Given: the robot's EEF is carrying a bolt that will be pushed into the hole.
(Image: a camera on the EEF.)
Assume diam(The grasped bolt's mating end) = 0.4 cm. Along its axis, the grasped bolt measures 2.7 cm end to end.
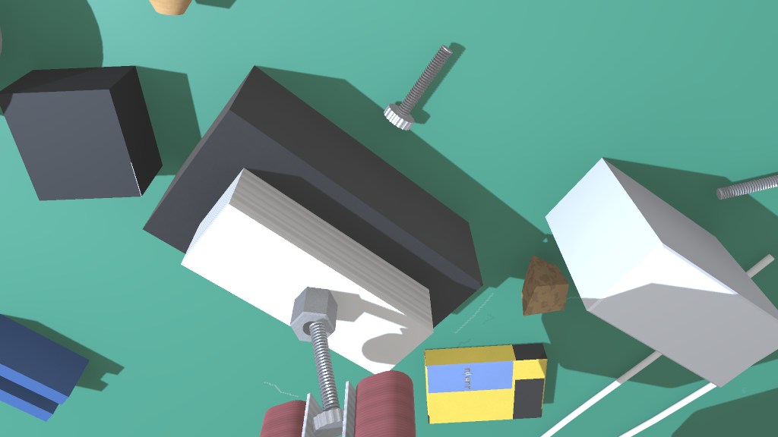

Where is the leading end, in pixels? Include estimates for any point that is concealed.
[316, 325]
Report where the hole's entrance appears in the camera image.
[312, 328]
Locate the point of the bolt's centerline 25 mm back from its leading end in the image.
[334, 422]
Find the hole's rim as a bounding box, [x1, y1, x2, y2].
[302, 321, 322, 336]
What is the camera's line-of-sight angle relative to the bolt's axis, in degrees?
61.3°
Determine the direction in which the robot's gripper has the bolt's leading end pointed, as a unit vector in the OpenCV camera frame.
[-0.23, -0.77, 0.60]
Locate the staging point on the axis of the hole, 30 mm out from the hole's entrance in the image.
[298, 427]
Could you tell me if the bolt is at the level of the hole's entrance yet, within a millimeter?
Yes
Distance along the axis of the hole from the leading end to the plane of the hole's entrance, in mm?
1 mm
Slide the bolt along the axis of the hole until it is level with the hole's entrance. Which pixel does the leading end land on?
[317, 322]
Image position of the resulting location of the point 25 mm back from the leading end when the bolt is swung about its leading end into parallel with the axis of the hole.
[306, 405]
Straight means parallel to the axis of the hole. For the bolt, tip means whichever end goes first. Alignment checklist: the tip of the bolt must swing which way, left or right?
right
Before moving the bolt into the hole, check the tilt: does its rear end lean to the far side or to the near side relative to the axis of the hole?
Far side
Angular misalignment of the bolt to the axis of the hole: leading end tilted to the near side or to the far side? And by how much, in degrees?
Near side, 17.2°
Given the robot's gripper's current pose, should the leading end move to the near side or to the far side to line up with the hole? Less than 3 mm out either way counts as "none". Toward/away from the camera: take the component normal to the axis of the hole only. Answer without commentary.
none
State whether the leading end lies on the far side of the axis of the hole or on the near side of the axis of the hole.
Near side
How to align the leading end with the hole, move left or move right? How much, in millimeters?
Left, 1 mm
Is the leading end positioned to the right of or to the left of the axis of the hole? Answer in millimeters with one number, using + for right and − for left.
1
